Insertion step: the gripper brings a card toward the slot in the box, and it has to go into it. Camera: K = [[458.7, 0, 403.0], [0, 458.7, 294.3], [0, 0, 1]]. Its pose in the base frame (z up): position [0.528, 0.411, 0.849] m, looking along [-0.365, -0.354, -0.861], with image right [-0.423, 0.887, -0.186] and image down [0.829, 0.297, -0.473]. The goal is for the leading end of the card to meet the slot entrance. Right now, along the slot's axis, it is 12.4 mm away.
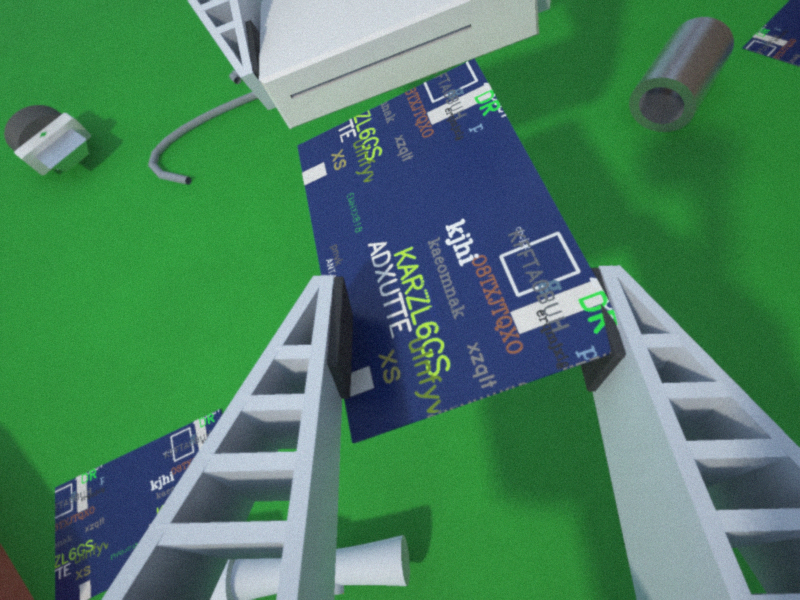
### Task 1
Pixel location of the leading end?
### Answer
[382, 104]
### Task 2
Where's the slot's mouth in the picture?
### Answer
[378, 63]
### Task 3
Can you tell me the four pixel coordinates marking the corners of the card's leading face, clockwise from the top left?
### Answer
[301, 142], [469, 60], [470, 62], [302, 145]
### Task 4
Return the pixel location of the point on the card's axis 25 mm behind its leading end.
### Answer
[404, 166]
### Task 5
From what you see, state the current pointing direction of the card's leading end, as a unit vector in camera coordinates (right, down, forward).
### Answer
[-0.24, -0.83, 0.50]
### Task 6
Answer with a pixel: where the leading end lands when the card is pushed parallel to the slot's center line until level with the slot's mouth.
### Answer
[377, 79]
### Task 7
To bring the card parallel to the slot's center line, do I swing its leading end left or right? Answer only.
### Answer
right
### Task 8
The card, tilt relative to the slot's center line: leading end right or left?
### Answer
left
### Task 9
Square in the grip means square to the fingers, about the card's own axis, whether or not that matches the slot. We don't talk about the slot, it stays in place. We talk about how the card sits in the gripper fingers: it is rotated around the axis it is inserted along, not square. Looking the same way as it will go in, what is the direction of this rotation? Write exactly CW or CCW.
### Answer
CCW
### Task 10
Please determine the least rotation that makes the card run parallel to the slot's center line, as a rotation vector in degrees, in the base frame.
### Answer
[2, -3, -4]
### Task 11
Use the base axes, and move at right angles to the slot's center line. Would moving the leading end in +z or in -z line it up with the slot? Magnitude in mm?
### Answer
+z, 4.5 mm
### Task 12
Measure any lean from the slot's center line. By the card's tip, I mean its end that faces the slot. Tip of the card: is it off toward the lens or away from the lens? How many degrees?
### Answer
Toward the lens, 3.3°
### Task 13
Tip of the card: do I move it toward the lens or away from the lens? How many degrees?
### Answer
Away from the lens, 3.3°
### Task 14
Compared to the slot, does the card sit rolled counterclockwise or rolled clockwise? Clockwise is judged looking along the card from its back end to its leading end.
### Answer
counterclockwise
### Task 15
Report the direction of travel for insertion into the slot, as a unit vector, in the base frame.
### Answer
[-0.81, -0.58, -0.05]
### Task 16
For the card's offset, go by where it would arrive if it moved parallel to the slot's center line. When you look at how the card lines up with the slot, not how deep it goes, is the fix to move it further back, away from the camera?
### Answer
No
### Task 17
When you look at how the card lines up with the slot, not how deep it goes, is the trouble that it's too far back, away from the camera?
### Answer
Yes
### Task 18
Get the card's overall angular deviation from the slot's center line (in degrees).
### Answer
5.3°
